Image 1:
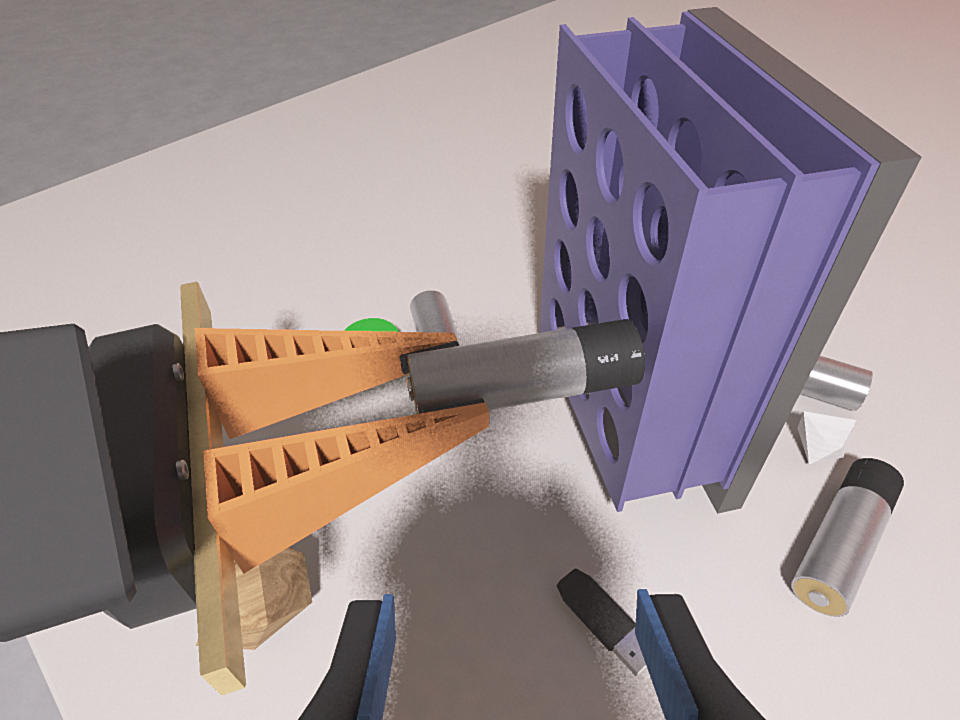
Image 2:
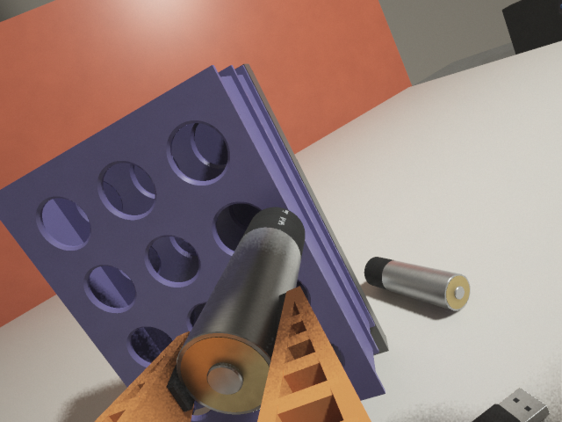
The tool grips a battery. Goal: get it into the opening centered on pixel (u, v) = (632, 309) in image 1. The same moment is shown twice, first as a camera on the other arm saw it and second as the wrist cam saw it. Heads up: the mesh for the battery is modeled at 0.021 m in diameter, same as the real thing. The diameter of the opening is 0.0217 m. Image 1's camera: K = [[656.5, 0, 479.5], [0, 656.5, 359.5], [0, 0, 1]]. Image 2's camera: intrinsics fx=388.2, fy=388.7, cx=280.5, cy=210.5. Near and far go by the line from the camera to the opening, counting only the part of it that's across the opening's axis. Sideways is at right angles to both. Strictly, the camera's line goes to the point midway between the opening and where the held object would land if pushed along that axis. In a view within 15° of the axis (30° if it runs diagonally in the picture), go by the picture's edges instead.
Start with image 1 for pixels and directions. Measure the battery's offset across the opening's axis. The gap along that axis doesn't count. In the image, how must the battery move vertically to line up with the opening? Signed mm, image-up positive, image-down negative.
+13.0 mm
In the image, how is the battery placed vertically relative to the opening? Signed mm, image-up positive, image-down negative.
-13.0 mm
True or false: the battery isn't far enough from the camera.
True
